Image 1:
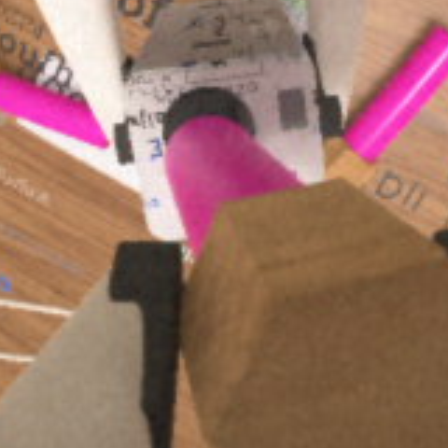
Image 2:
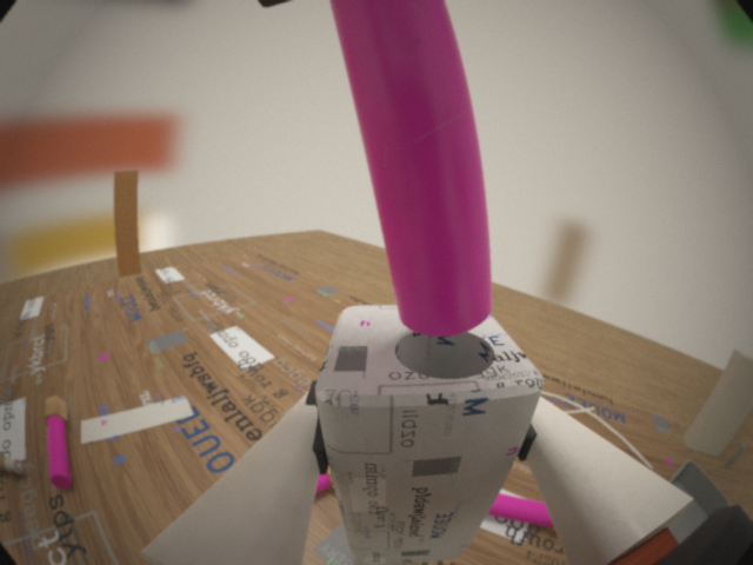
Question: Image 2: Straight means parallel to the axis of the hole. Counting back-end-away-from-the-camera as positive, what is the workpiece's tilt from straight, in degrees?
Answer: -11 degrees
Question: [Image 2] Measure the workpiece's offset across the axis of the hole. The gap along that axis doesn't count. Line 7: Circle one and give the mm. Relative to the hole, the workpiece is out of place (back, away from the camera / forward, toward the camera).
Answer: Back, away from the camera, 4.6 mm
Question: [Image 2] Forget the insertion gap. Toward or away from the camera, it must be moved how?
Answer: Toward the camera
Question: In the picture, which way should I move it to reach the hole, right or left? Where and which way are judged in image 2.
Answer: right
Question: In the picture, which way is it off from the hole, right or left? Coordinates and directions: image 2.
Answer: left
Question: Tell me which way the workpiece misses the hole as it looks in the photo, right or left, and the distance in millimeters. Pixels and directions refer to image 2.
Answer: Left, 0.7 millimeters
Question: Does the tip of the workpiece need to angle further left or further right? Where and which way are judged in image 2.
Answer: Further left
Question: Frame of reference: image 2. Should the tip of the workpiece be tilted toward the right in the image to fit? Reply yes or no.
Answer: no
